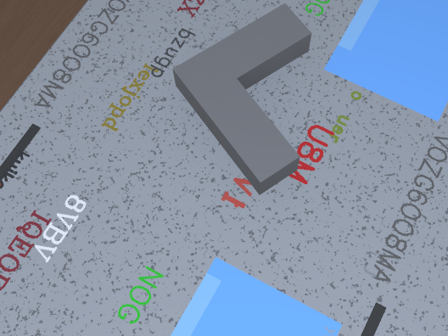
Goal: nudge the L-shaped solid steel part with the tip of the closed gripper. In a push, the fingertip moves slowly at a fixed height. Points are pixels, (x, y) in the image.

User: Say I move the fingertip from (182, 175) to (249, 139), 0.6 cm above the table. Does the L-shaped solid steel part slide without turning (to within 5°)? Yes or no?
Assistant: No
